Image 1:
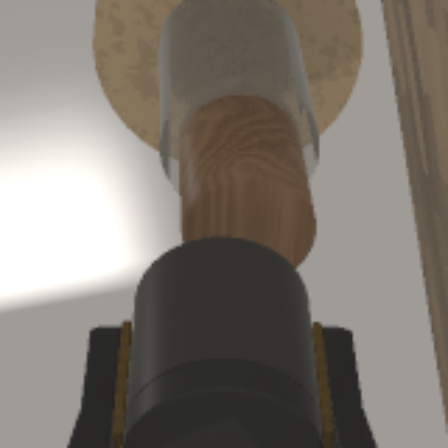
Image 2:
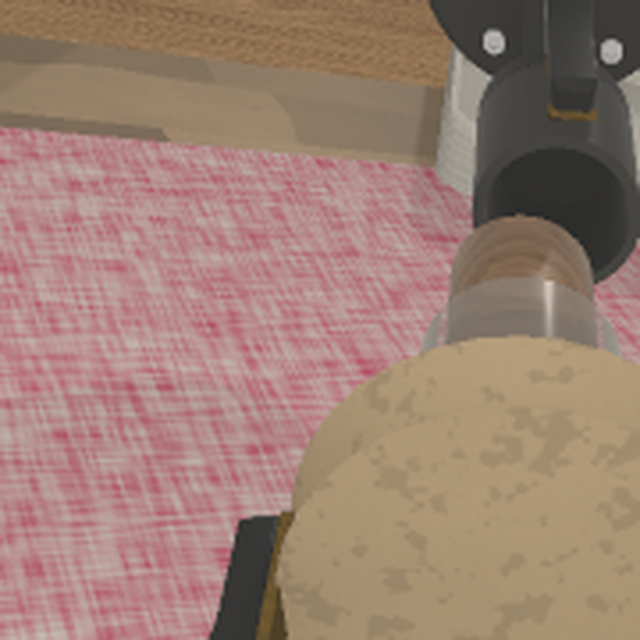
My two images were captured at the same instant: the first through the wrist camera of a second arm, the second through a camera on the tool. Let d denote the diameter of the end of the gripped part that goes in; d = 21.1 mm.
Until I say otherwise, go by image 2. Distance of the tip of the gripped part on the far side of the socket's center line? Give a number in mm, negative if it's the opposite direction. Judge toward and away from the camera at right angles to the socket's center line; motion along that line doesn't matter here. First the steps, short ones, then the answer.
Image 2: leading end at (522, 278), socket at (557, 217)
Image 1: leading end at (249, 235), socket at (222, 308)
Let g be the gap along the axis, d the offset away from image 2's camera, and s the offset to the right in image 2
s ≈ -5.5 mm
In image 2 it looks 8.7 mm out along the axis: 0.47 g + 0.88 d + 0.02 s = 8.7
In image 1 it looks 11.2 mm out along the axis: 0.63 g - 0.05 d - 0.78 s = 11.2
Solving: g = 11.3 mm, d = 4.0 mm
So: 4.0
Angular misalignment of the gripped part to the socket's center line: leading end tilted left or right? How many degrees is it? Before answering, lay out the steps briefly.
Leading end at (522, 278)
50 mm back along its center line: (522, 476)
If it were straight, that would be at (521, 490)
The difference has a component of 1.5 px right
At about 8.18 px/mm, that's 1.5 / 8.18 = 0.2 mm
Its rear end leans asin(0.2 / 50) = 0° that way
So: 0 deg
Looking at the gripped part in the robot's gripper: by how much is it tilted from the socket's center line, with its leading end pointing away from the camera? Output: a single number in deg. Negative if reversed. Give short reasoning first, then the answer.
If it were straight, the gripped part would be seen about 30° from end-on
It's seen about 28° from end-on
Its rear end leans 30 - 28 = 2° towards the camera, so its leading end points away from the camera
So: 2
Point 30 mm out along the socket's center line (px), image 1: (221, 197)
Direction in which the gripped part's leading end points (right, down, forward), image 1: [0.11, 0.69, -0.71]
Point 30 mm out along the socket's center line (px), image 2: (561, 324)
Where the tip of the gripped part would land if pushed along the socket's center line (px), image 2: (522, 240)
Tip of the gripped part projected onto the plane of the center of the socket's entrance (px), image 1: (251, 280)
